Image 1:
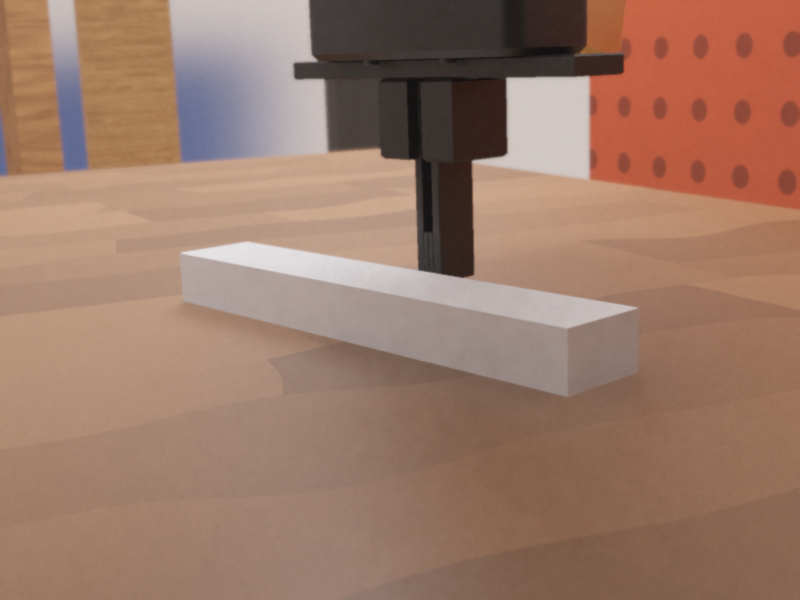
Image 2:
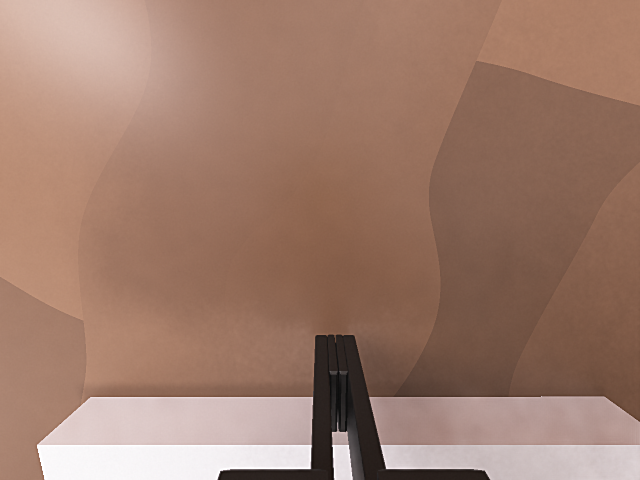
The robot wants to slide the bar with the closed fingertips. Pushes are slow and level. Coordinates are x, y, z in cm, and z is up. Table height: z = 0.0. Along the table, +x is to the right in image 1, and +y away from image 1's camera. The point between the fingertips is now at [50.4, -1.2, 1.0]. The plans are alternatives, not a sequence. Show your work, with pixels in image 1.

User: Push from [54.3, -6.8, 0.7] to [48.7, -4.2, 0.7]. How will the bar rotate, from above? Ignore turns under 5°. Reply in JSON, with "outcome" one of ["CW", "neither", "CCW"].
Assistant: Center of mass: [375, 303]
Path: [597, 323] to [395, 309]
The line of the push goes through the center of mass.
The fingertip meets that side 67° from head-on, so it slides along it, and the force ends up left of the center of mass.
That turns it clockwise.
Answer: {"outcome": "CW"}

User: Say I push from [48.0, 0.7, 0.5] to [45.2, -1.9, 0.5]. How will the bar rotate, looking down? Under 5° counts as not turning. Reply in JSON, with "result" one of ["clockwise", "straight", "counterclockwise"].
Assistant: Center of mass: [375, 303]
Path: [373, 285] to [285, 303]
Looking along the push, its line passes 3.5 cm right of the center of mass.
Pushing on the right turns it counterclockwise.
Answer: {"result": "counterclockwise"}
